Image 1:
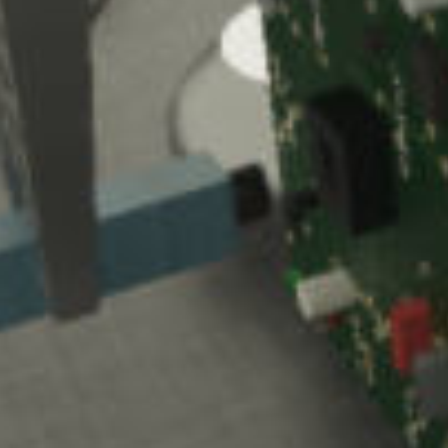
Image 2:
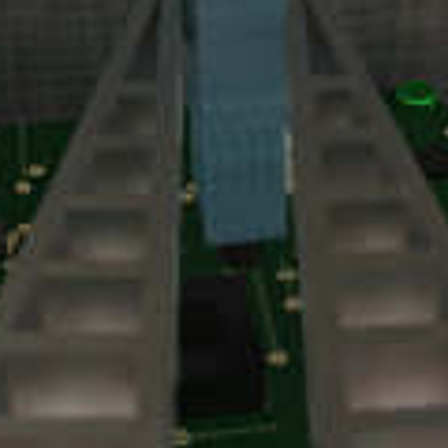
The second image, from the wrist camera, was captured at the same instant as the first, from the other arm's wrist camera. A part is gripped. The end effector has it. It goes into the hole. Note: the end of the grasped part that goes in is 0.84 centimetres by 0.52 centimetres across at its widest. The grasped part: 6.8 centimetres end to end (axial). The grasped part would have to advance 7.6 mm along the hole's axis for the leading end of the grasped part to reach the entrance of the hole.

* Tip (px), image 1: (264,188)
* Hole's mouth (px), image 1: (328,167)
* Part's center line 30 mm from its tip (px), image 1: (51,256)
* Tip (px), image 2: (239,245)
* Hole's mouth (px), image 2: (197,325)
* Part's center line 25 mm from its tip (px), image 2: (233,51)
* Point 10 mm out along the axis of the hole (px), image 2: (193,256)
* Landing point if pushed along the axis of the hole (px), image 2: (240,297)
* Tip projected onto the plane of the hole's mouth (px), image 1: (315,172)

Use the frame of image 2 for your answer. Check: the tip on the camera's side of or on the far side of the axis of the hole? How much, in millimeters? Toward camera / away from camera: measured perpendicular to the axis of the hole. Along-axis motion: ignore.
Far side, 4.3 mm

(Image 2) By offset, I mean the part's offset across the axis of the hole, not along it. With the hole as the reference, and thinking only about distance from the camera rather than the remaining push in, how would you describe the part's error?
Further from the camera than the target

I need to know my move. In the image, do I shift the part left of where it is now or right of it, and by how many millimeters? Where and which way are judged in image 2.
Left of it, 4.8 mm
